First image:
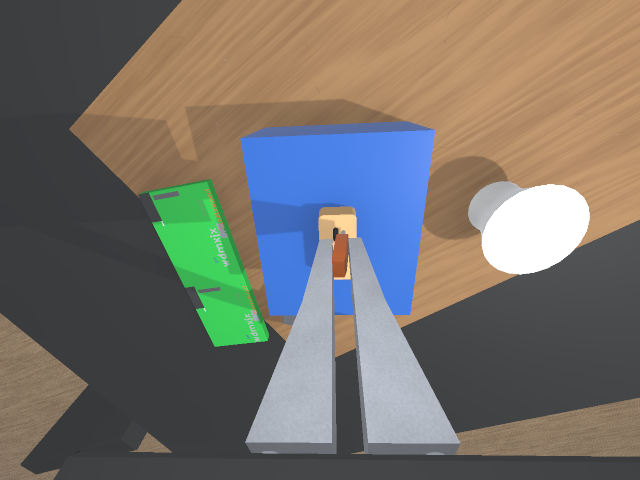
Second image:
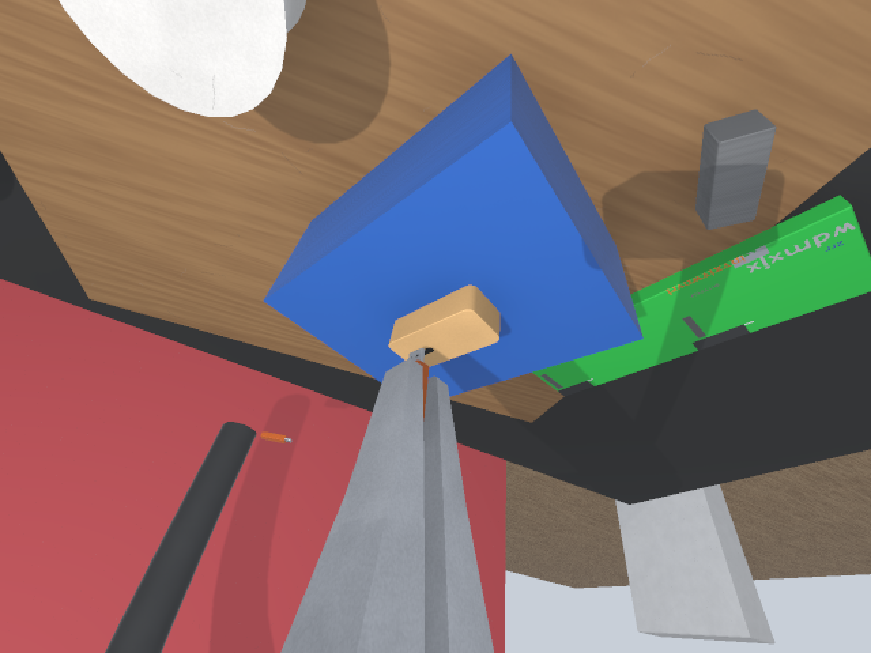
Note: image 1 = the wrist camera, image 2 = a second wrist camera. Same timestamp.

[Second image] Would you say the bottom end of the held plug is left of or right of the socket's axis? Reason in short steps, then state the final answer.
Tip at x=417, y=351, socket at x=425, y=351
Gap along the axis ≈ 2.9 mm
Pushed straight in, it lands at x=418, y=346
Its miss has a component of 8.0 px left
Scale that way ≈ 2.33 px/mm
Offset = 8.0 / 2.33 = 3.4 mm
Answer: left
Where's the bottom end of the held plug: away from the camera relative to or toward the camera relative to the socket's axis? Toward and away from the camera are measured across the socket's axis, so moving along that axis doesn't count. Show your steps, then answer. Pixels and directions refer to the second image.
The second image: tip at x=417, y=351, socket at x=425, y=351
The first image: tip at x=343, y=236, socket at x=335, y=234
Let g be the gap along the axis, d the offset away from the second image's camera, and s the offset to the right in the second image
s ≈ -3.4 mm
In the second image it looks 0.5 mm out along the axis: 0.81 g + 0.59 d + 0.01 s = 0.5
In the first image it looks 1.2 mm out along the axis: 0.44 g - 0.66 d + 0.61 s = 1.2
Solving: g = 2.9 mm, d = -3.0 mm
Answer: toward
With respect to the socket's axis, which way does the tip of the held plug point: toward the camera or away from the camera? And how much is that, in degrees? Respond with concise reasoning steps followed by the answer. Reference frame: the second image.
If it were straight, the held plug would be seen about 54° from end-on
It's seen about 58° from end-on
Its back end leans 58 - 54 = 4° away from the camera, so its tip points toward the camera
Answer: toward, 4°
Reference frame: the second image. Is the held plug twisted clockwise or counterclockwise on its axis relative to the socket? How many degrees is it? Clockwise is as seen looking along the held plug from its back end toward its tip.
counterclockwise, 2°
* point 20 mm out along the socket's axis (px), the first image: x=335, y=250
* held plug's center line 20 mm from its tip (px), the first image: x=341, y=253
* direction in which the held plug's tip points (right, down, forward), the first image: [0.14, -0.44, 0.88]
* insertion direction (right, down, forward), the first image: [0.04, -0.45, 0.89]
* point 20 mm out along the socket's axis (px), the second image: x=417, y=392
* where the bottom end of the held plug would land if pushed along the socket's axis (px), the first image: x=343, y=234
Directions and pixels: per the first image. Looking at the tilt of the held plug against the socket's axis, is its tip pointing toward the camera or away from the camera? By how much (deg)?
away, 1°
